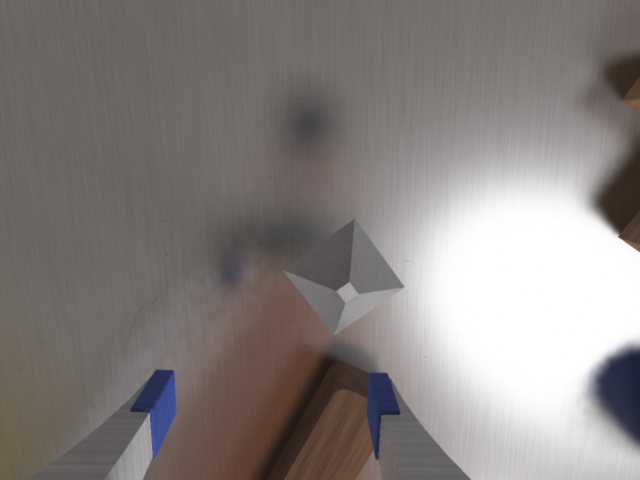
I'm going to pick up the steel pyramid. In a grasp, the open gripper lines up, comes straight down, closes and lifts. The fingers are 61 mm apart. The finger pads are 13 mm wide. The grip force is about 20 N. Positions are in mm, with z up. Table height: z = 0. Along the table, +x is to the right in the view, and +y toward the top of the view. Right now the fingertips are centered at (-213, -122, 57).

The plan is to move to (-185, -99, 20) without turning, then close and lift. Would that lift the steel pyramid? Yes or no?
No

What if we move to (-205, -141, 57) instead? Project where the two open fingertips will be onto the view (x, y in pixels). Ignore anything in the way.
(206, 444) and (392, 446)

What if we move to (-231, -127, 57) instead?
(121, 408) and (312, 410)

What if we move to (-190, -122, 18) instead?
(262, 338) and (413, 340)

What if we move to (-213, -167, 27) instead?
(205, 451) and (355, 452)
